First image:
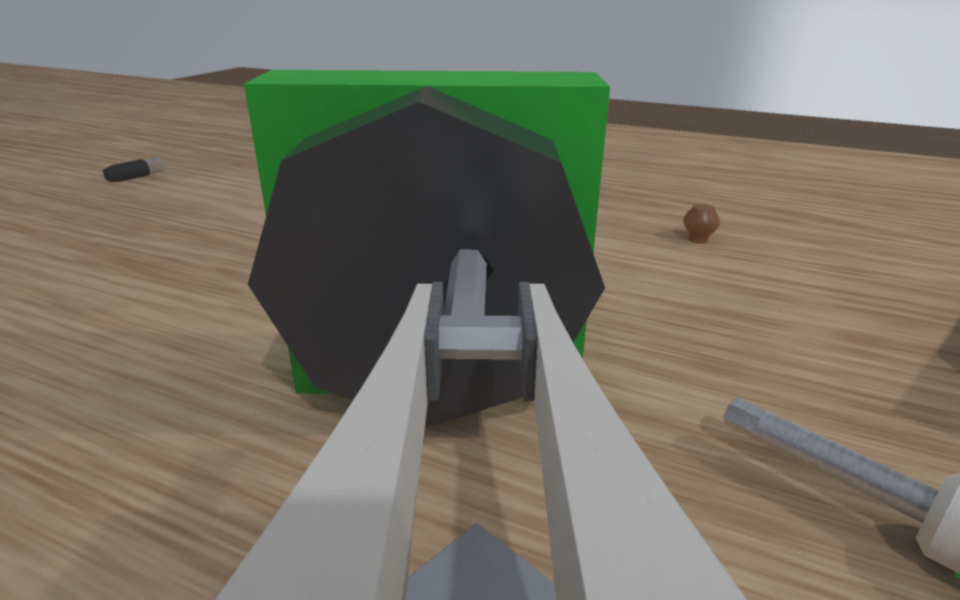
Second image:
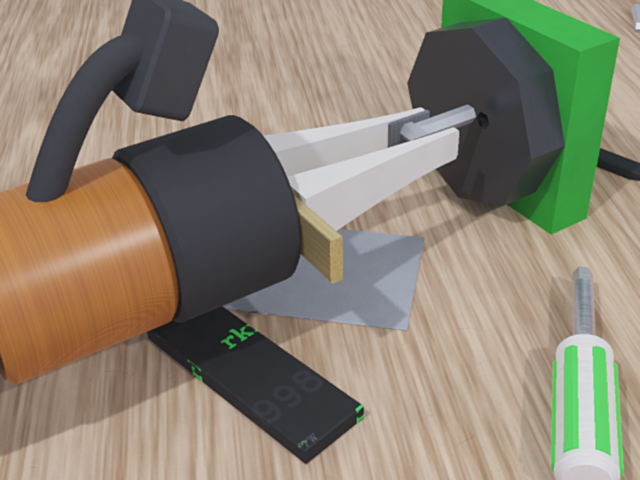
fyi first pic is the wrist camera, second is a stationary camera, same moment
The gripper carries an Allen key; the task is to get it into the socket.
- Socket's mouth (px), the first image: [476, 270]
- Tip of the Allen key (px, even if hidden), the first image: [468, 262]
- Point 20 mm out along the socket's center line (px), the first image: [475, 305]
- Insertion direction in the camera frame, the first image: [0.01, -0.47, 0.88]
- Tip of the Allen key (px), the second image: [470, 113]
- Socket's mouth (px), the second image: [483, 120]
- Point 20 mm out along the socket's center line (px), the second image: [452, 131]
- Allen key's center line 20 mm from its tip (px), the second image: [439, 124]
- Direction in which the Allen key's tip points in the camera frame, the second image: [0.85, -0.34, 0.39]
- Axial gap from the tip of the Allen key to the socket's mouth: 6.9 mm
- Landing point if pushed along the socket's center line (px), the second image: [481, 109]
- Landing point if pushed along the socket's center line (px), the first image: [469, 251]

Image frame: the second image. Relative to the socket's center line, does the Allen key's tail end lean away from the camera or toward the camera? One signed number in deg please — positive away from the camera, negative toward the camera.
+1.3

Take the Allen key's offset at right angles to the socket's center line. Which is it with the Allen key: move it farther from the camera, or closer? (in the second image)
Move it farther from the camera, 1.8 mm.

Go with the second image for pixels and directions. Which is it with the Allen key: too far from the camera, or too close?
Too close to the camera, 1.8 mm.
